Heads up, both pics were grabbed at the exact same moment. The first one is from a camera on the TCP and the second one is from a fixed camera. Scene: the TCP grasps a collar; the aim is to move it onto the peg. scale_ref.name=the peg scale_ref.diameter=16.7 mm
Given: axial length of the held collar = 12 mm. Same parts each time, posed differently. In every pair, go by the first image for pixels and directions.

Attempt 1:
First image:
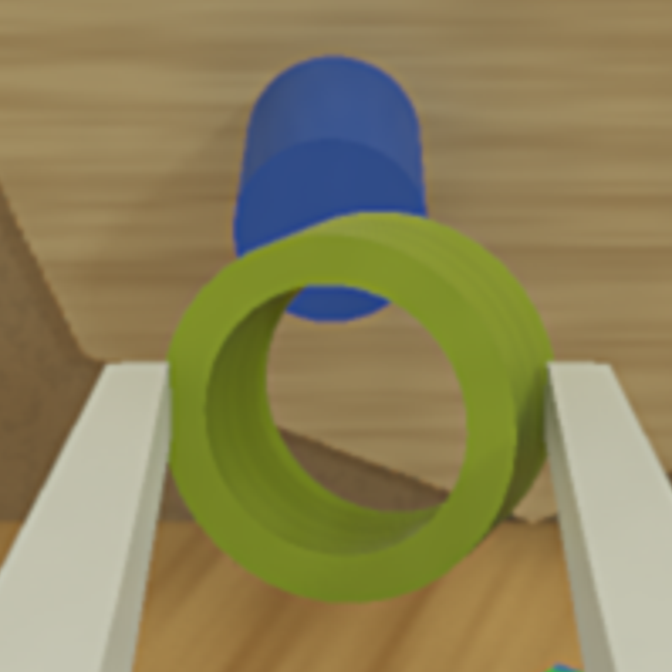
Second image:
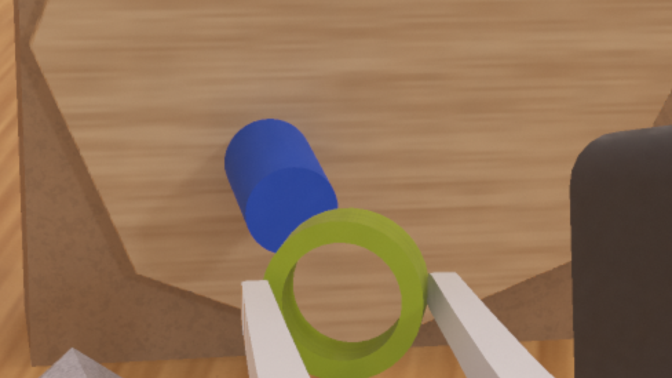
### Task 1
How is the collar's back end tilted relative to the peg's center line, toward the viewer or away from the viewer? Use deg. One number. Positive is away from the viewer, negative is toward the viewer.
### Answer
-11.3
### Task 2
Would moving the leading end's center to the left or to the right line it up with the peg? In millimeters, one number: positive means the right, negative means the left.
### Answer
-5

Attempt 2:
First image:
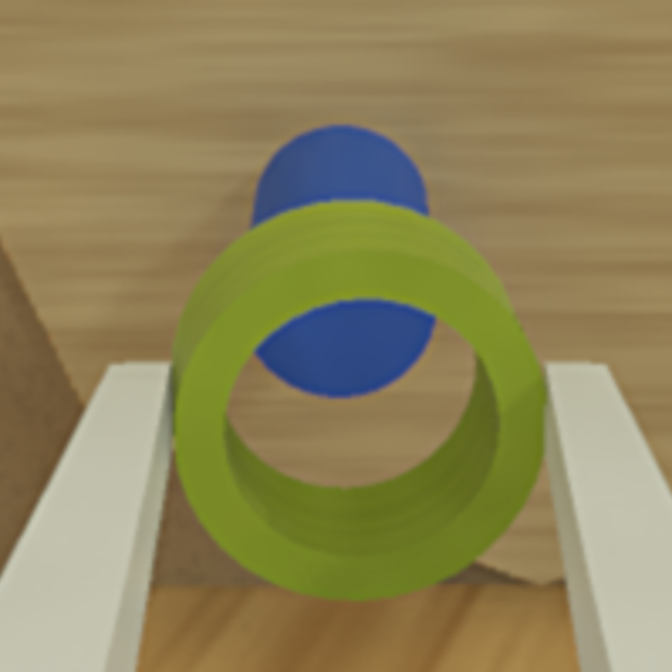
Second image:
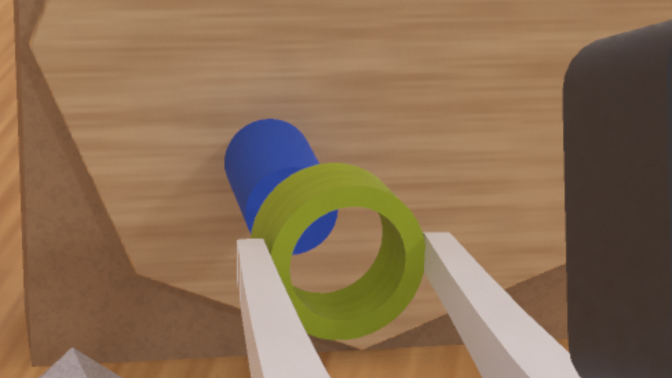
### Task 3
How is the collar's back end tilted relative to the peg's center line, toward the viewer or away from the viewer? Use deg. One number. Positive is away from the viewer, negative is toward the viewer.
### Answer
-2.5
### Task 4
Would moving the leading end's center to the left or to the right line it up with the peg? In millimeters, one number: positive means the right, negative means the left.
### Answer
-1
